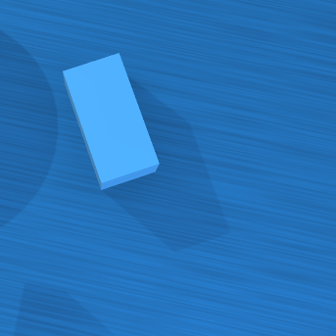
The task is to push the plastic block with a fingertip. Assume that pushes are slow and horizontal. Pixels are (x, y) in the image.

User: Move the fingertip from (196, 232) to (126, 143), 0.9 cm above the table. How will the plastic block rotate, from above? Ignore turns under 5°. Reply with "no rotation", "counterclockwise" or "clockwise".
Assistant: no rotation
